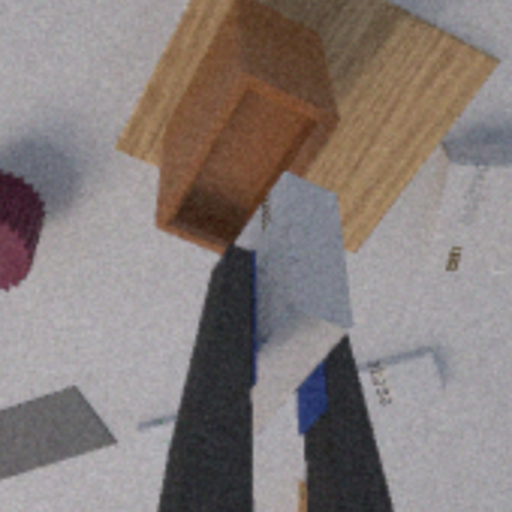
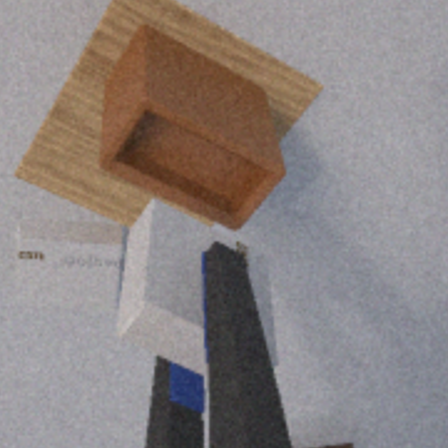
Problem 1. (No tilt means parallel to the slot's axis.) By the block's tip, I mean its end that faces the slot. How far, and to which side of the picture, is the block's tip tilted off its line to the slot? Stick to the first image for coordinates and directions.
2° to the right
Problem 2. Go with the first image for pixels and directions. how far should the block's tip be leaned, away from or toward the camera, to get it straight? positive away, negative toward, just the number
+4°
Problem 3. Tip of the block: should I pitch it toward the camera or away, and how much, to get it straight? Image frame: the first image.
Away, 4°
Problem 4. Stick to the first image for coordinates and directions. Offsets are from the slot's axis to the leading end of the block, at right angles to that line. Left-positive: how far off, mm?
-4.6 mm
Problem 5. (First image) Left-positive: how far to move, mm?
4.6 mm
